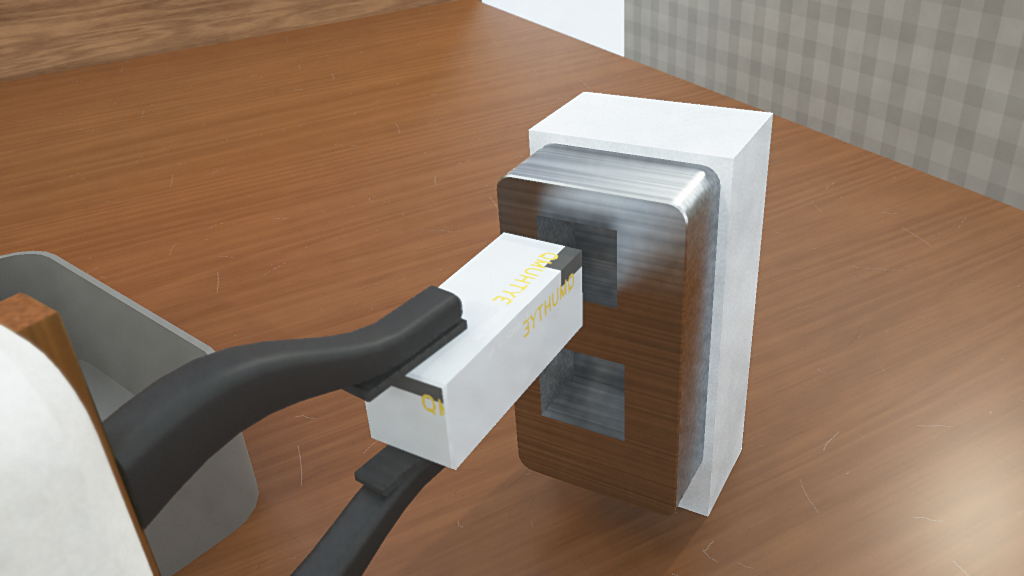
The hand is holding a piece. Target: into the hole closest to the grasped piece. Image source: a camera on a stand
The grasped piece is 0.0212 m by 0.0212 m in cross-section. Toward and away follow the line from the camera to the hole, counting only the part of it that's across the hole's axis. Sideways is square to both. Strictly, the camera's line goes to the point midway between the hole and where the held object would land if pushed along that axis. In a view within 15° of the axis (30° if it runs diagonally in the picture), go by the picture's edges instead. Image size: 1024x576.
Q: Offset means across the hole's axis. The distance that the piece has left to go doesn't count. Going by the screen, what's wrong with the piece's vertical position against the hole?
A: It's high
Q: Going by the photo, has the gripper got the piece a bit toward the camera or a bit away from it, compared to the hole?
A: A bit away from the camera, 3 mm.
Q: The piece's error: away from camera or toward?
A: Away from the camera.
